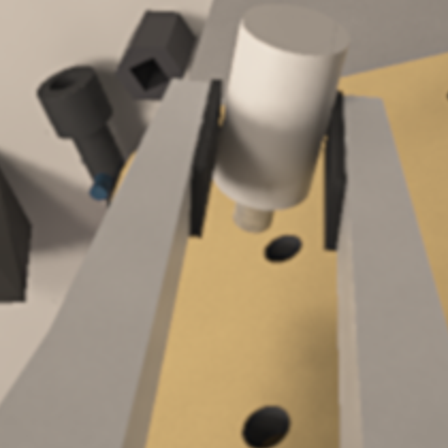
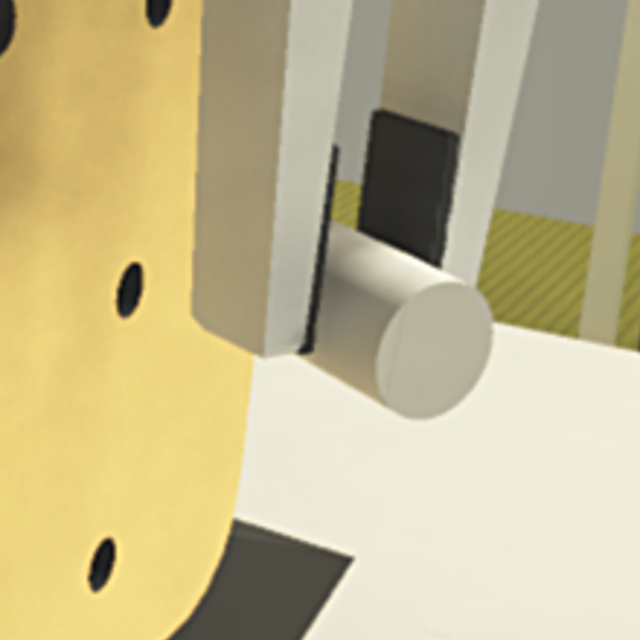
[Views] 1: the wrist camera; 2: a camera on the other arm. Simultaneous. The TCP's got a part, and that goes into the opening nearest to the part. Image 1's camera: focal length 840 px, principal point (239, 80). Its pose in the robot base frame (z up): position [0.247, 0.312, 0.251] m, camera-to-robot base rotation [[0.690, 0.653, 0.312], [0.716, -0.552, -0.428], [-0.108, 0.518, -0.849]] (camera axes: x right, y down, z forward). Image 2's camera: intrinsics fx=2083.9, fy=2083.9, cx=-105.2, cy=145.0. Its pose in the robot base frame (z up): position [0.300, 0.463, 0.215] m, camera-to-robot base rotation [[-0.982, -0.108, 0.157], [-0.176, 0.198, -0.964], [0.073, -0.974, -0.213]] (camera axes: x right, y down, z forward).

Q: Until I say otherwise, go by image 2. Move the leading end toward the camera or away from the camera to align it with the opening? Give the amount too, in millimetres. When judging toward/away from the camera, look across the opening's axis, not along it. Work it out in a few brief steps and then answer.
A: Image 2: leading end at (241, 248), opening at (130, 290)
Image 1: leading end at (252, 220), opening at (282, 248)
Let g be the gap along the axis, d the offset away from image 2's camera, and s the offset downward in image 2
s ≈ -6.9 mm
In image 2 it looks 10.0 mm out along the axis: 0.9 g + 0.44 d + 0.01 s = 10.0
In image 1 it looks -2.4 mm across the axis (right is positive): -0.82 d + 0.58 s = -2.4
Solving: g = 12.1 mm, d = -2.0 mm
=> 2.0 mm away

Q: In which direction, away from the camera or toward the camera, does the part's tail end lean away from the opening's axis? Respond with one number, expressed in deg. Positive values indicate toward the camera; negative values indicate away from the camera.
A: 27

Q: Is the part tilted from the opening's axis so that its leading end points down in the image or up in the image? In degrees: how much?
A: 10° up
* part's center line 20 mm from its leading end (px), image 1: (279, 99)
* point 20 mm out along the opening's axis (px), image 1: (239, 145)
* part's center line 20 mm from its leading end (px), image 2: (364, 313)
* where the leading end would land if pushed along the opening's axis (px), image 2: (137, 225)
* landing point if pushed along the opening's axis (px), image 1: (278, 282)
